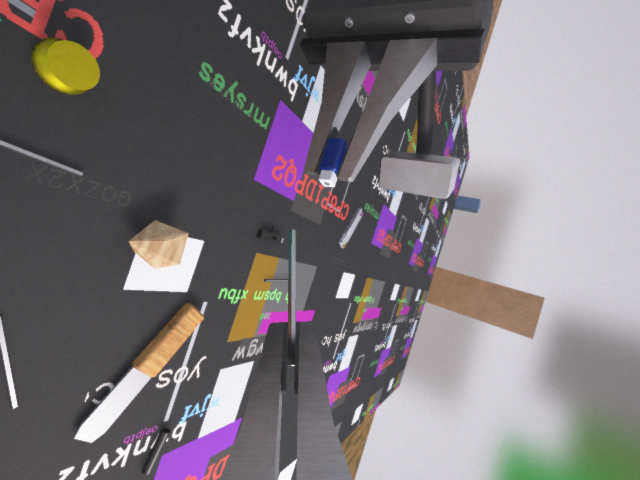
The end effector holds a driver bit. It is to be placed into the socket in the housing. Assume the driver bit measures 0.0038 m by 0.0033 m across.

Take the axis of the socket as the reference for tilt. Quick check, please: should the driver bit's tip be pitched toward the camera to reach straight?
Yes

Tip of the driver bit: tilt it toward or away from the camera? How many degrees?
Toward, 12°

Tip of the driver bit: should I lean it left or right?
Right.

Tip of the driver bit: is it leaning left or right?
Left.

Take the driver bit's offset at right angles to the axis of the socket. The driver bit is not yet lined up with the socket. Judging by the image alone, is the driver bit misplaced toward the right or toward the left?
Toward the left

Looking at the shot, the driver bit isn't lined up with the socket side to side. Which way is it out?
Left

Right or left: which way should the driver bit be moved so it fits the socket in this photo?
right
